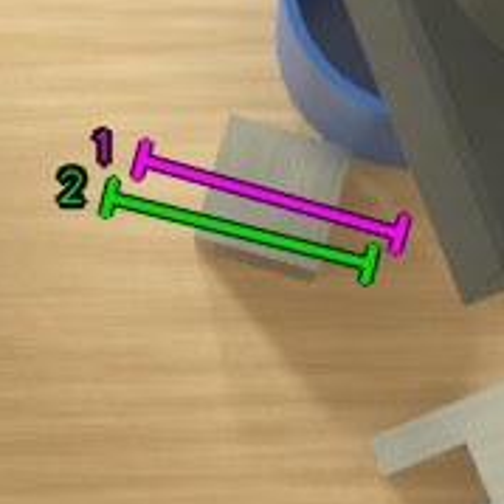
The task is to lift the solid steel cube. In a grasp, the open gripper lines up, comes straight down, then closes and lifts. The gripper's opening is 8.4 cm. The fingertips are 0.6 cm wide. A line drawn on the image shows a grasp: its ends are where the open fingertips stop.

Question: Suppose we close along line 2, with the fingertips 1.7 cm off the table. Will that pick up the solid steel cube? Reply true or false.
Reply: true
